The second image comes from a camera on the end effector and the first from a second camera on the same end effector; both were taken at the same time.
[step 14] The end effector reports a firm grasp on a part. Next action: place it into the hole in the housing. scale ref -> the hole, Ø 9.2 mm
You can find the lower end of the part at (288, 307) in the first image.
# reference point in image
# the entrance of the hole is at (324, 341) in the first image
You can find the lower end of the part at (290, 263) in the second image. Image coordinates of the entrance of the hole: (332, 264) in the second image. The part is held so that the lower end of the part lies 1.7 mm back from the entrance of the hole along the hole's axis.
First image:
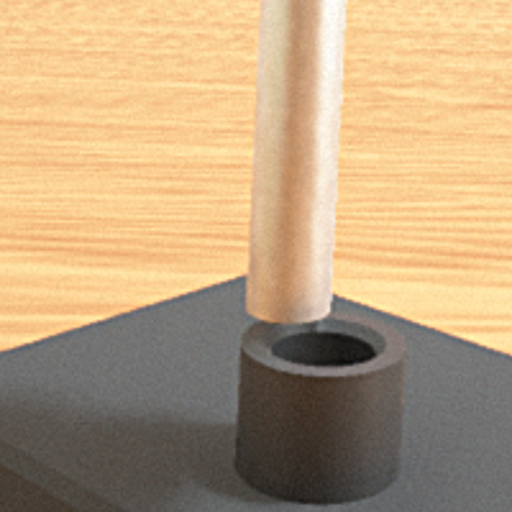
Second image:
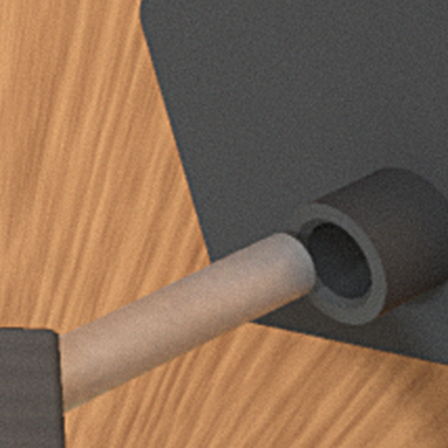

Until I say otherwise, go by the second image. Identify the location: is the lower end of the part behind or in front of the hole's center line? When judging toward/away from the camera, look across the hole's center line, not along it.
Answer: Behind
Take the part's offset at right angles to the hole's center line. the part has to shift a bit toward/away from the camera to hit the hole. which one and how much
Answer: toward, 4.2 mm
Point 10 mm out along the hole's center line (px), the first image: (329, 229)
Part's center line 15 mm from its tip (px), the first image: (296, 142)
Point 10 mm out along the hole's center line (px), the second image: (260, 300)
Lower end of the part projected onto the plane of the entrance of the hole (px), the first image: (287, 325)
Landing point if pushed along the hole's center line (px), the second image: (301, 258)
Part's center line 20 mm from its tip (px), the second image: (145, 333)
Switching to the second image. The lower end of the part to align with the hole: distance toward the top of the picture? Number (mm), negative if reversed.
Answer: -2.1
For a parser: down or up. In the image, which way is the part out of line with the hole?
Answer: up
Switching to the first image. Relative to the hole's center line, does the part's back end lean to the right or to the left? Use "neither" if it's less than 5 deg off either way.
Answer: neither
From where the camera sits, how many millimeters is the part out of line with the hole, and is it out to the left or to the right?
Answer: 3.3 mm, to the left
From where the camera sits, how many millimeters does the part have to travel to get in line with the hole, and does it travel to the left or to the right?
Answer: 3.3 mm, to the right
